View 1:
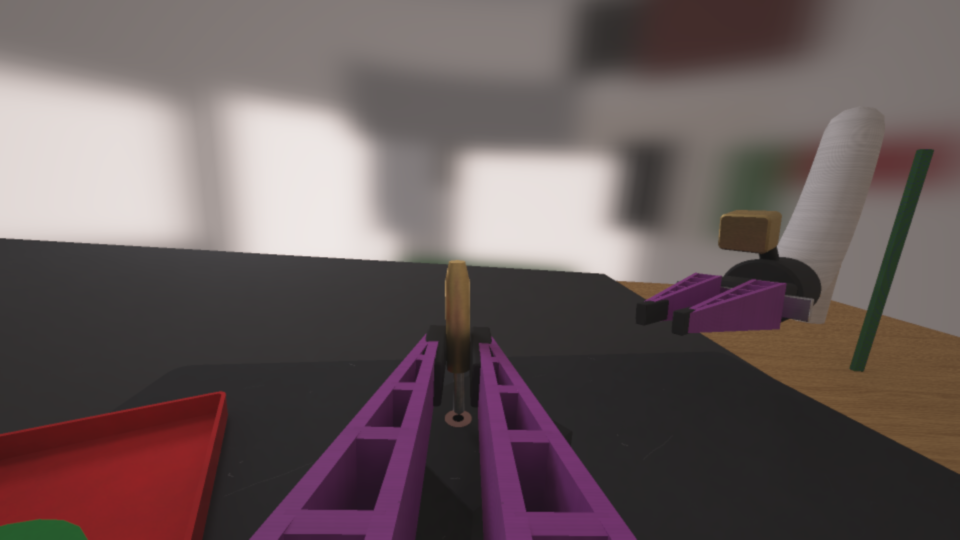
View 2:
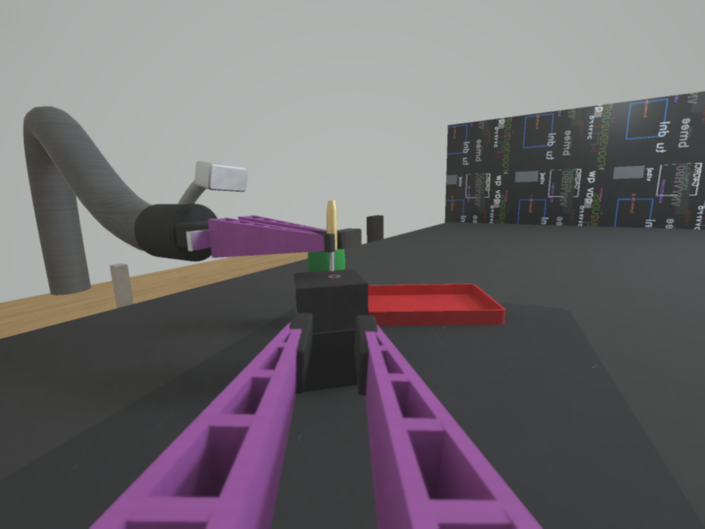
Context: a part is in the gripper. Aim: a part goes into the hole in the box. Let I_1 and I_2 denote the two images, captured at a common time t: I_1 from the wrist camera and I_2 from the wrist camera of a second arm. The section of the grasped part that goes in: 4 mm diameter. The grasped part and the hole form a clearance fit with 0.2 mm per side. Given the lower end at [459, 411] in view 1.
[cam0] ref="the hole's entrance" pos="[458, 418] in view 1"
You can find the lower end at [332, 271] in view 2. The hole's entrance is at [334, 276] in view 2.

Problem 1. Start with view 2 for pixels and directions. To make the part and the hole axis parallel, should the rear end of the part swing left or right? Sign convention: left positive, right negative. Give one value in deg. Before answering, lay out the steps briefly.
Lower end at [332, 271]
50 mm back along its center line: [331, 209]
If it were straight, that would be at [329, 209]
The difference has a component of 1.8 px right
At about 1.26 px/mm, that's 1.8 / 1.26 = 1.4 mm
Its rear end leans asin(1.4 / 50) = 2° that way, so its lower end points left
Answer: 2
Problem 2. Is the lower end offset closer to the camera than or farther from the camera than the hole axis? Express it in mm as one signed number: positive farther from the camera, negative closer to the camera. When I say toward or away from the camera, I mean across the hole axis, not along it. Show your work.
View 2: lower end at [332, 271], hole at [334, 276]
View 1: lower end at [459, 411], hole at [458, 418]
Let g be the gap along the axis, d the offset away from view 2's camera, and s the offset to the right in view 2
s ≈ -1.9 mm
In view 2 it looks 4.3 mm out along the axis: 0.97 g + 0.24 d = 4.3
In view 1 it looks 0.2 mm across the axis (right is positive): -0.83 d - 0.56 s = 0.2
Solving: g = 4.2 mm, d = 1.0 mm
Answer: 1.0
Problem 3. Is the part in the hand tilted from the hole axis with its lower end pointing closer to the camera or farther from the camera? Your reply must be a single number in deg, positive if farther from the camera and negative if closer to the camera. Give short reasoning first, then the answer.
If it were straight, the part would be seen about 77° from end-on
It's seen about 79° from end-on
Its rear end leans 79 - 77 = 2° farther from the camera, so its lower end points closer to the camera
Answer: -2
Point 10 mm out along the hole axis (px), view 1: [459, 394]
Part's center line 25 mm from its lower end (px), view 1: [458, 349]
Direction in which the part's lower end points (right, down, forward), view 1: [0.00, 0.98, 0.21]
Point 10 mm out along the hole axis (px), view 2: [334, 264]
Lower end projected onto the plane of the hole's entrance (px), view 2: [332, 276]
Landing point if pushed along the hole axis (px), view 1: [458, 421]
